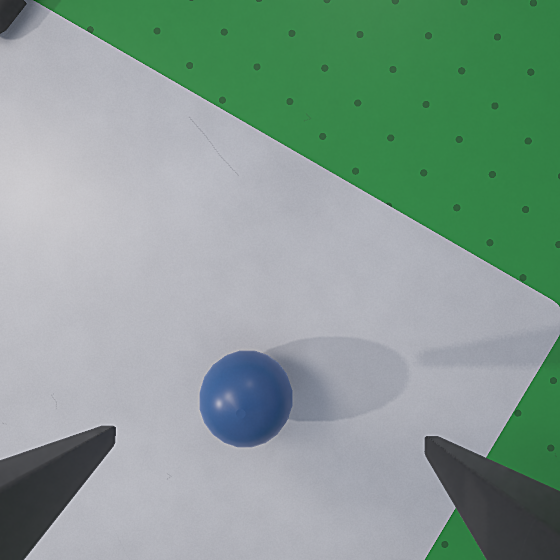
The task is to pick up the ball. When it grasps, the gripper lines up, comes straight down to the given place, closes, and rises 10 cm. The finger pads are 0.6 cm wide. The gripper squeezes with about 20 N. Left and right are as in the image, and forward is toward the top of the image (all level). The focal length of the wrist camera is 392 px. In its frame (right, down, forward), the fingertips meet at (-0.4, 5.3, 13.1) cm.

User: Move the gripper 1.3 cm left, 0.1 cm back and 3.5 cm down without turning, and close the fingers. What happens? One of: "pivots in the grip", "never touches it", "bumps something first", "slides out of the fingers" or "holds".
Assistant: slides out of the fingers

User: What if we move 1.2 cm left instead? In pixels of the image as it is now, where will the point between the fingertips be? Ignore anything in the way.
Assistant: (232, 439)
